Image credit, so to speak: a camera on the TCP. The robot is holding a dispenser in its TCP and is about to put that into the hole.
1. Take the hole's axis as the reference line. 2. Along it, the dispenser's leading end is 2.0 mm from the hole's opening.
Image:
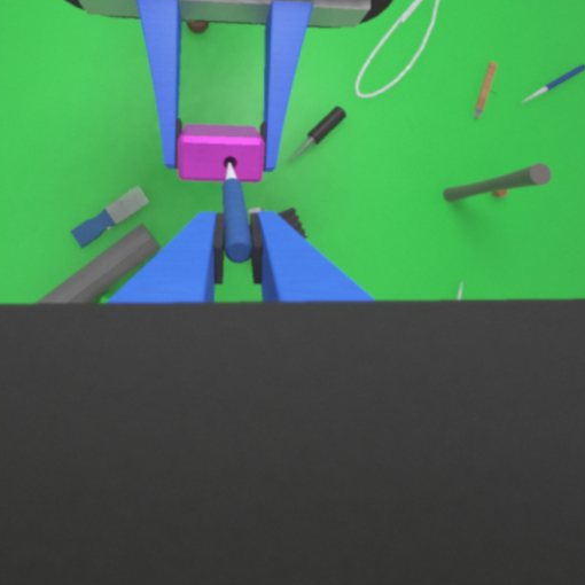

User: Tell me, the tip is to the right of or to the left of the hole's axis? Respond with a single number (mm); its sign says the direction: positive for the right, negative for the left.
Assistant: -0.3
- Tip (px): [229, 164]
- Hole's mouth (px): [230, 163]
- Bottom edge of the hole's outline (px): [230, 169]
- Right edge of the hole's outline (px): [237, 163]
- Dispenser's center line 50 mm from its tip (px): [233, 201]
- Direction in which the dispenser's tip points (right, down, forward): [-0.04, -0.33, 0.94]
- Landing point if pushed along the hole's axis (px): [229, 162]
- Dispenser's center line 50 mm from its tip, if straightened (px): [234, 201]
